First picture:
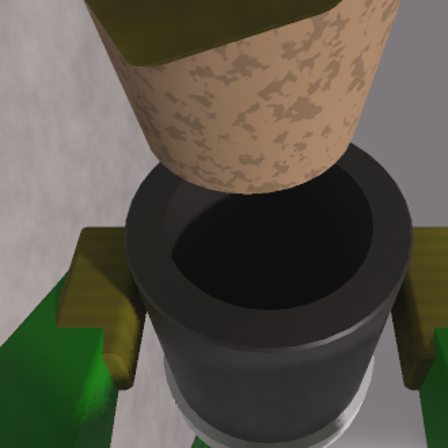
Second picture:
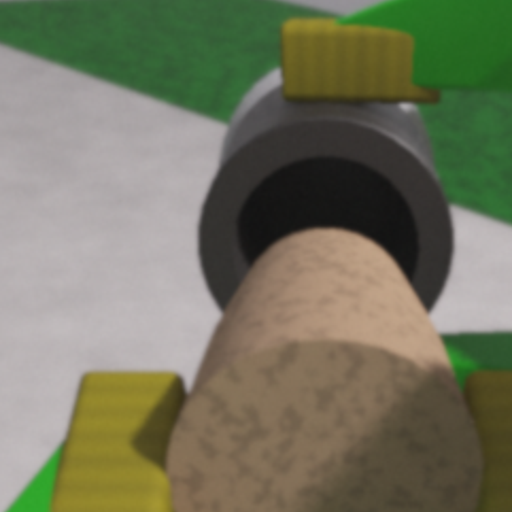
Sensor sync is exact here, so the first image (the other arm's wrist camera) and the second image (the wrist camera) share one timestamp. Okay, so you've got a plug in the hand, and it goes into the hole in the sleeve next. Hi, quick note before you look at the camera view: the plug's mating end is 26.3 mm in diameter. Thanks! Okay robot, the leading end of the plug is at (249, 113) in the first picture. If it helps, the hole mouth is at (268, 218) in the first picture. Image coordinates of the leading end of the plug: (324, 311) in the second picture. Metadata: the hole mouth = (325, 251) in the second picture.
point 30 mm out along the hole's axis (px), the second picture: (324, 340)
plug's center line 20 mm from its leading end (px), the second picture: (324, 386)
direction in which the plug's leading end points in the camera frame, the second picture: [0.00, -0.51, 0.86]
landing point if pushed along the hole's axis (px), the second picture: (325, 264)
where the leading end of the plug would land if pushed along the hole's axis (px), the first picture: (253, 217)
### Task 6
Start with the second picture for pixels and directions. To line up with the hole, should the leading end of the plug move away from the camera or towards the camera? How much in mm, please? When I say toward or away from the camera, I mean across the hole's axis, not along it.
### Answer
2 mm towards
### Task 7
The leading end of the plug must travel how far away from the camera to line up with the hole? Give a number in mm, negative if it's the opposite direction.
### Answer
-2
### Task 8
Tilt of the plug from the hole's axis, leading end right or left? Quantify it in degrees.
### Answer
0 deg
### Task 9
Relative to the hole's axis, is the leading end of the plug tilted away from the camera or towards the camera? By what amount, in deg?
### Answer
0 deg
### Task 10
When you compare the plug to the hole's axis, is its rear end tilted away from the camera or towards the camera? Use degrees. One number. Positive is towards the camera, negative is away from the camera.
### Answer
0
